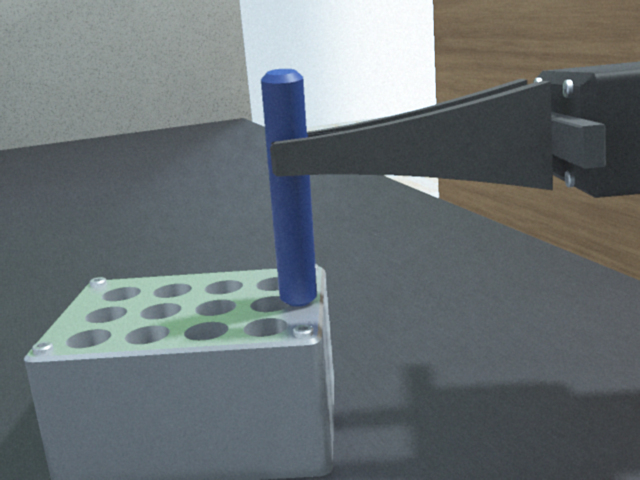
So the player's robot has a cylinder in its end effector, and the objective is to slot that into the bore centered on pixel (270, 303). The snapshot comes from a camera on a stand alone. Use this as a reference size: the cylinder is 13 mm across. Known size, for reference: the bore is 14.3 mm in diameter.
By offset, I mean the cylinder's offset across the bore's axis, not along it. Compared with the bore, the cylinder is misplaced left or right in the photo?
Right
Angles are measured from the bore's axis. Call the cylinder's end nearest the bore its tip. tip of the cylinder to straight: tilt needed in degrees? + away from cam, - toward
-7°
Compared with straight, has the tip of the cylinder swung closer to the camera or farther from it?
farther
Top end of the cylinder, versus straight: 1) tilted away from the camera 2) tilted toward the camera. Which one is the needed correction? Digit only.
1
